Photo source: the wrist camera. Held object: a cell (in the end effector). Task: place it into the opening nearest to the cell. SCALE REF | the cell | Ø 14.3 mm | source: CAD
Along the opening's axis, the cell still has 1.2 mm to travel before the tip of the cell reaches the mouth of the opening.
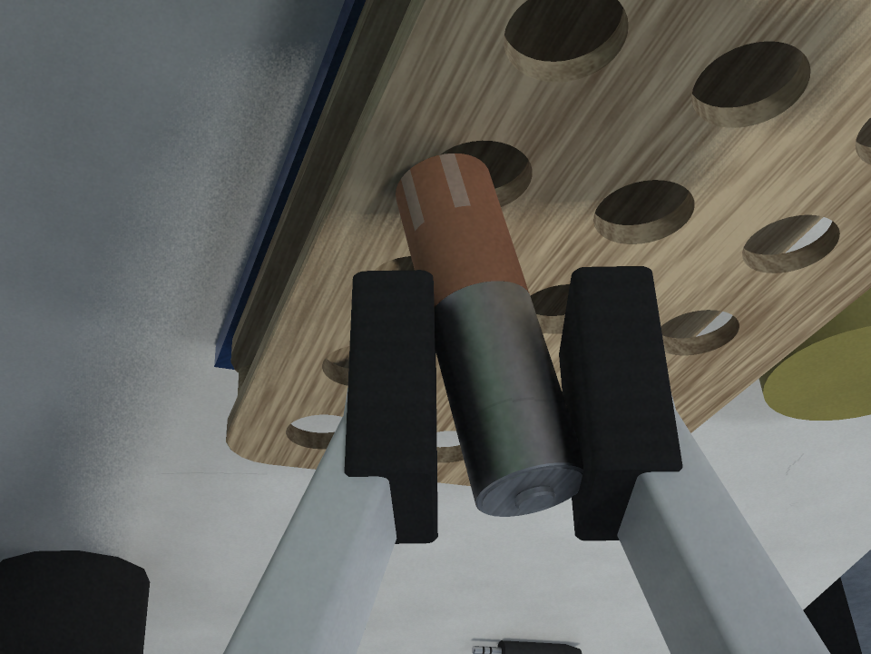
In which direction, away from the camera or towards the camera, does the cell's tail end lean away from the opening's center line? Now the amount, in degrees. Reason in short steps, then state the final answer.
If it were straight, the cell would be seen about 49° from end-on
It's seen about 51° from end-on
Its tail end leans 51 - 49 = 2° away from the camera, so its tip points towards the camera
Answer: 2° away
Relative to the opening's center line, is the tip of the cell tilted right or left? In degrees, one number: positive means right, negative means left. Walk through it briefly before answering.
Tip at (442,185)
50 mm back along its center line: (533,493)
If it were straight, that would be at (467,501)
The difference has a component of 66.7 px right
At about 8.27 px/mm, that's 66.7 / 8.27 = 8.1 mm
Its tail end leans asin(8.1 / 50) = 9° that way, so its tip points left
Answer: -9
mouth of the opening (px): (479,177)
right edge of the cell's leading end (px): (489,174)
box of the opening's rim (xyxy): [425, 140, 532, 211]
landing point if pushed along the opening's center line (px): (442,179)
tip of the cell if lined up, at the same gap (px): (479,183)
